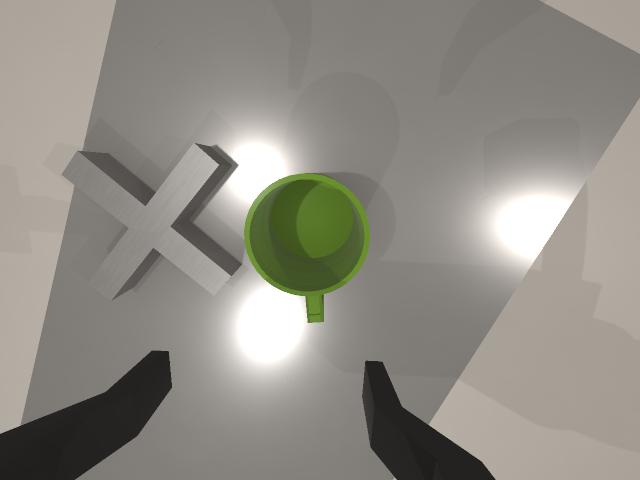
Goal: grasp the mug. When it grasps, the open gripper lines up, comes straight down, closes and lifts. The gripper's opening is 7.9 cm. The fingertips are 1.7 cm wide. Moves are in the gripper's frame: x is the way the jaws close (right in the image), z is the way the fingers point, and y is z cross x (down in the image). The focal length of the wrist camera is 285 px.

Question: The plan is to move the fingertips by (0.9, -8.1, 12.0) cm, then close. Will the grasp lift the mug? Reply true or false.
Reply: false
